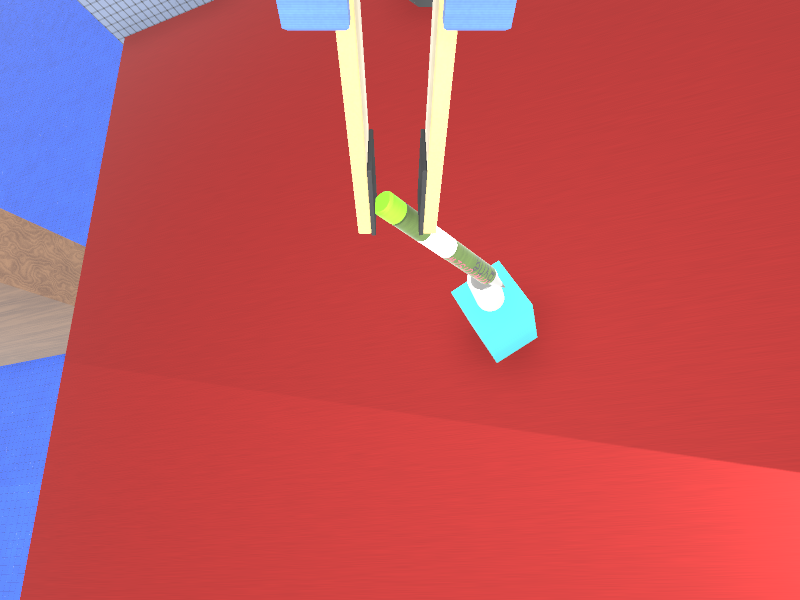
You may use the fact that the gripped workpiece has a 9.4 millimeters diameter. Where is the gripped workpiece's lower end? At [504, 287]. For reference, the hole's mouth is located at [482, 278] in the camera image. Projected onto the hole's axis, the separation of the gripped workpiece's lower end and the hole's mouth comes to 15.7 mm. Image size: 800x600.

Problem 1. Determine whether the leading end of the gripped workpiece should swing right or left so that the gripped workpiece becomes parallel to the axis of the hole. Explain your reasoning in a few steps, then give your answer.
Leading end at [504, 287]
50 mm back along its center line: [452, 251]
If it were straight, that would be at [491, 245]
The difference has a component of 38.9 px left
At about 2.41 px/mm, that's 38.9 / 2.41 = 16.1 mm
Its top leans asin(16.1 / 50) = 19° that way, so its leading end points right
=> left

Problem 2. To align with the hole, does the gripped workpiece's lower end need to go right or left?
left

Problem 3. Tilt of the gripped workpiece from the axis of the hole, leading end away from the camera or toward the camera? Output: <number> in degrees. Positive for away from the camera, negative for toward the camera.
-6

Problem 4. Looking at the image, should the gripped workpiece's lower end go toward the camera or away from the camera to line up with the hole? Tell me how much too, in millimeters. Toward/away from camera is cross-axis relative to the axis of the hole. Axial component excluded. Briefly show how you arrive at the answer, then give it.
Leading end at [504, 287], hole at [482, 278]
Gap along the axis ≈ 15.7 mm
Pushed straight in, it lands at [507, 296]
Its miss has a component of 25.4 px toward the camera
Scale that way ≈ 1.7 px/mm
Offset = 25.4 / 1.7 = 14.9 mm
=> away, 14.9 mm
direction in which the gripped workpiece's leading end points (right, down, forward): [0.61, 0.29, 0.74]
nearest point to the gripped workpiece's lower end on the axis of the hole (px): [478, 267]
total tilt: 20 degrees
